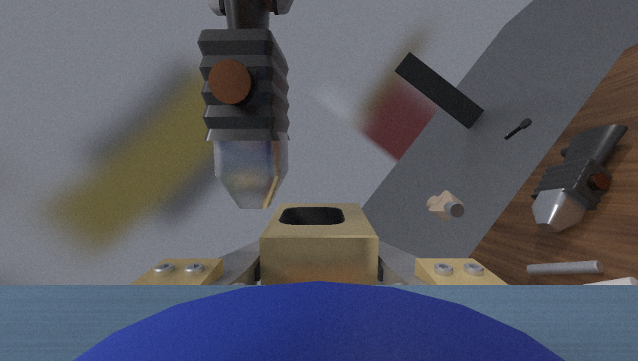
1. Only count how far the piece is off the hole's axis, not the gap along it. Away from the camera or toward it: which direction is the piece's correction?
Away from the camera.
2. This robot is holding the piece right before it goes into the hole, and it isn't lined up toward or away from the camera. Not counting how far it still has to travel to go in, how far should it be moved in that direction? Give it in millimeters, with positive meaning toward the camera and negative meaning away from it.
-12 mm
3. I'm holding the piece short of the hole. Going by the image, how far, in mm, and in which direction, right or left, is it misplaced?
24 mm, left
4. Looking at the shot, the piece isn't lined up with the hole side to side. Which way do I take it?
Right
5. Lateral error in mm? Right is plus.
-24 mm
